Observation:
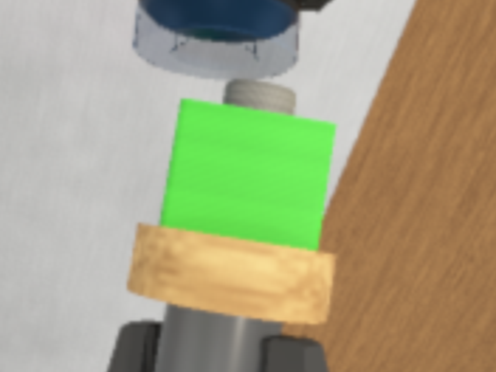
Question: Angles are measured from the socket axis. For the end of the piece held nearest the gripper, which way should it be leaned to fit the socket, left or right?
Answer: right
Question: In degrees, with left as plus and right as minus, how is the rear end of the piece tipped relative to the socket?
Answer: +5°
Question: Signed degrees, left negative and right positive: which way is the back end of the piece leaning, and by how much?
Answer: -5°
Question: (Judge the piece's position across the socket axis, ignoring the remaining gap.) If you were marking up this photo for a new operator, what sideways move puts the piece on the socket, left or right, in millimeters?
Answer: Left, 8 mm
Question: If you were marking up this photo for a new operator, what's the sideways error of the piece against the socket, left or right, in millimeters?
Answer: Right, 8 mm
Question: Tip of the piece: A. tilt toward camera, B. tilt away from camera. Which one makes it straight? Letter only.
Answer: B
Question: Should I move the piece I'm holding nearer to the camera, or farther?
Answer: I should move it nearer.
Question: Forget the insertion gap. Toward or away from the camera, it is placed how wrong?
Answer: Too far away from the camera
